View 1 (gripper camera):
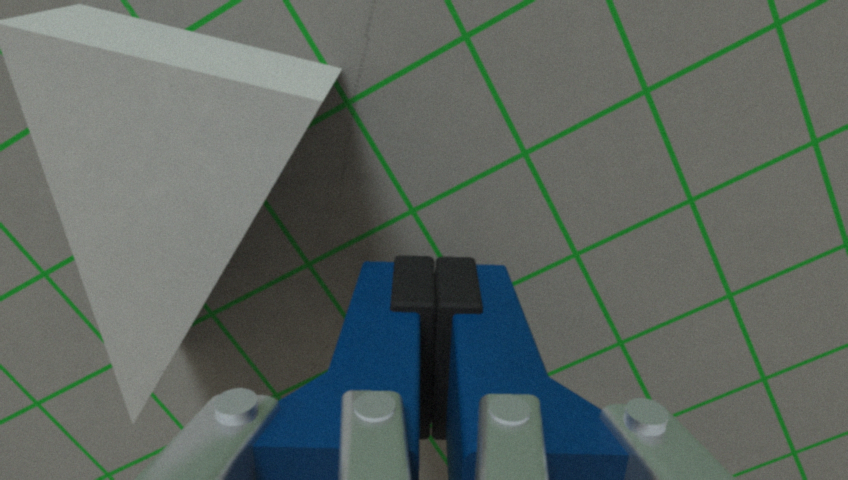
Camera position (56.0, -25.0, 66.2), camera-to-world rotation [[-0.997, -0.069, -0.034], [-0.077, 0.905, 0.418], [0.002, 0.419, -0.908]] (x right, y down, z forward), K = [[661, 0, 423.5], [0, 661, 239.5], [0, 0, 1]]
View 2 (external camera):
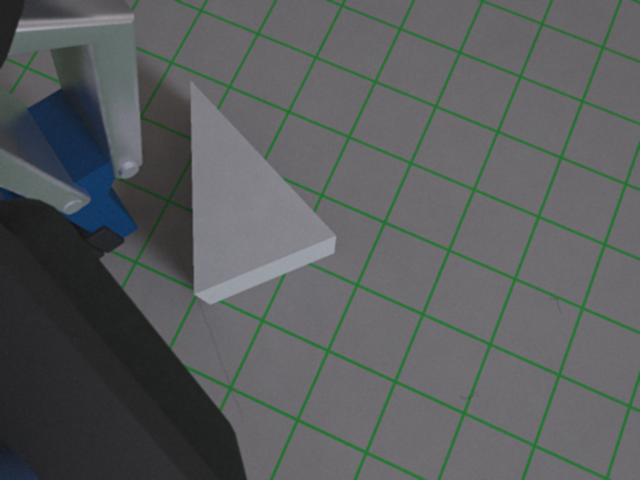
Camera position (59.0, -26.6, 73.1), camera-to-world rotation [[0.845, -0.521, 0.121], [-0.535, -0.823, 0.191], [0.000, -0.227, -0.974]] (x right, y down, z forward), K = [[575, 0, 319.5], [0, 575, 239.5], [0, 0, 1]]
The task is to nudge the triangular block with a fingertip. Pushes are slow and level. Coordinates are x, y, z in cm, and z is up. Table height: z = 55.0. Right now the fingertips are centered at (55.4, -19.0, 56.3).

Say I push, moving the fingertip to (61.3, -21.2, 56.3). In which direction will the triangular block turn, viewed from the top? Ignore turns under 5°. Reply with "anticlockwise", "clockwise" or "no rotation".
clockwise
